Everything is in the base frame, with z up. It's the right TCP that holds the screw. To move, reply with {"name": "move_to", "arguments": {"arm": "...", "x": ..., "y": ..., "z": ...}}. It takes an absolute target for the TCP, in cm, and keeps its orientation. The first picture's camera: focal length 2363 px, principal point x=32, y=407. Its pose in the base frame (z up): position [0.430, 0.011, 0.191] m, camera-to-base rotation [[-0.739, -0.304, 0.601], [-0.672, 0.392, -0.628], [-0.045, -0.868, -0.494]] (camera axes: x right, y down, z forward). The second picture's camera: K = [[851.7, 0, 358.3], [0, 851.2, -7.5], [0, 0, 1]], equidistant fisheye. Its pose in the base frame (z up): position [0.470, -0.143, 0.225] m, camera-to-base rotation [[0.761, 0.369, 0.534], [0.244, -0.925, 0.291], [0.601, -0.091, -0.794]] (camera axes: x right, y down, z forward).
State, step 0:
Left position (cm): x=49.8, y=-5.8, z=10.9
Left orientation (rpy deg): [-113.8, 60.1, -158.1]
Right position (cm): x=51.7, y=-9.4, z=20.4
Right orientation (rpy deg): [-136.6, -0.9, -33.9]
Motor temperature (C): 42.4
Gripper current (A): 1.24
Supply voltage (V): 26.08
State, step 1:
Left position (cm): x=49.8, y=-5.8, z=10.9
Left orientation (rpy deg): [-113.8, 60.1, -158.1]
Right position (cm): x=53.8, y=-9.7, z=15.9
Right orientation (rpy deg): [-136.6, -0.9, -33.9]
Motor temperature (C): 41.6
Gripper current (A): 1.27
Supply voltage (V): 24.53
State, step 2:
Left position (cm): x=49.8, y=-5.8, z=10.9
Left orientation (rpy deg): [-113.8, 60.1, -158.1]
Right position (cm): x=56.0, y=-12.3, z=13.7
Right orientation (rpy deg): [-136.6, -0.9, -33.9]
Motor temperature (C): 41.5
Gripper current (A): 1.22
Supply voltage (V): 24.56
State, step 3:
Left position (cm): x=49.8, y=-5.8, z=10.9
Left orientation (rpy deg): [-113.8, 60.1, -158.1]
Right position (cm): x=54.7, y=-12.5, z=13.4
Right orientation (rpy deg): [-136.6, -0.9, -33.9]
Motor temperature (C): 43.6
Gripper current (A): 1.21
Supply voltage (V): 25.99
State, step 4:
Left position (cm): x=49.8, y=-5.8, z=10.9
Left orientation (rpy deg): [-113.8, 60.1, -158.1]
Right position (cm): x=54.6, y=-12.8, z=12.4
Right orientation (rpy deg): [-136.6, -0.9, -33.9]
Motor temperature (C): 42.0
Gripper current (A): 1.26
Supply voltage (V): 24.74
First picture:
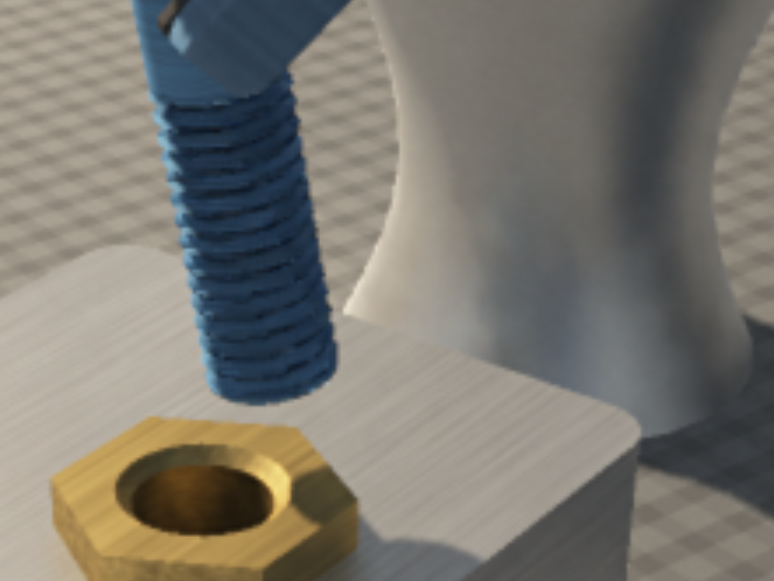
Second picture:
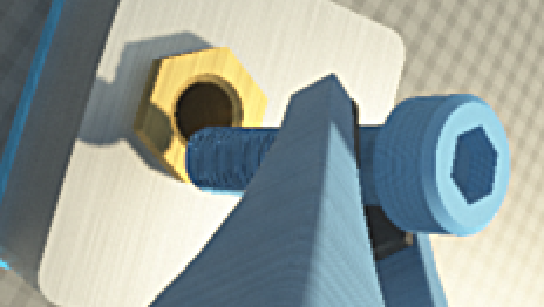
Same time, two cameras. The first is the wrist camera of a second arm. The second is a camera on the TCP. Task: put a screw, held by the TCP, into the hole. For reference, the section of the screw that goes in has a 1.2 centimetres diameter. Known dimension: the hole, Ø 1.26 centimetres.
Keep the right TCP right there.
{"name": "move_to", "arguments": {"arm": "right", "x": 54.6, "y": -12.8, "z": 12.4}}

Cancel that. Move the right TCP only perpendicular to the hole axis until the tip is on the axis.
{"name": "move_to", "arguments": {"arm": "right", "x": 54.7, "y": -11.9, "z": 12.4}}

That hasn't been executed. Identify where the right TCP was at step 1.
x=53.8, y=-9.7, z=15.9
